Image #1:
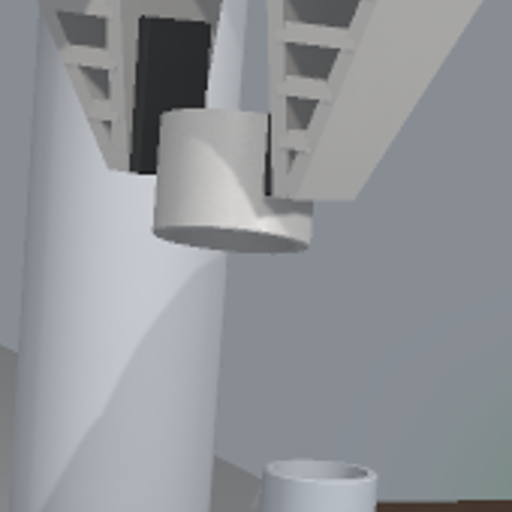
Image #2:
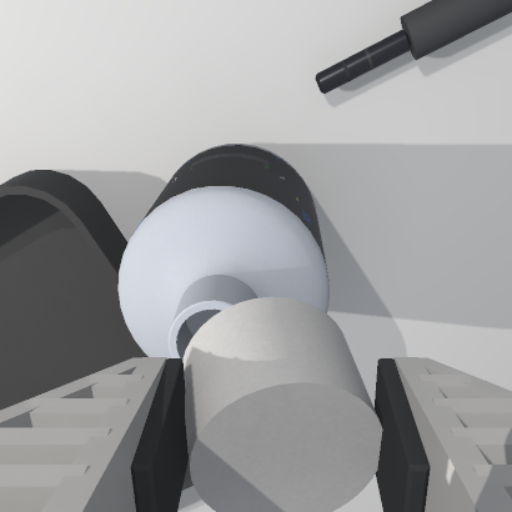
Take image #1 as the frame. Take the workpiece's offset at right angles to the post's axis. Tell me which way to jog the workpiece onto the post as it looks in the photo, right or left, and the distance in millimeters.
Right, 19 millimeters
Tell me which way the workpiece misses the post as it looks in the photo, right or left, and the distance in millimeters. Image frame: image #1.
Left, 19 millimeters
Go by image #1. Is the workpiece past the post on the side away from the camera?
No
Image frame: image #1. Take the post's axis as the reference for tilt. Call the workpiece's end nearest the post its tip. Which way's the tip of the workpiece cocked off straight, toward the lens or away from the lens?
Toward
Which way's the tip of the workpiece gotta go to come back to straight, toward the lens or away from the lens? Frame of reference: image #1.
Away
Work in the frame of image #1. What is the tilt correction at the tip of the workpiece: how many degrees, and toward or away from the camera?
14° away from the camera
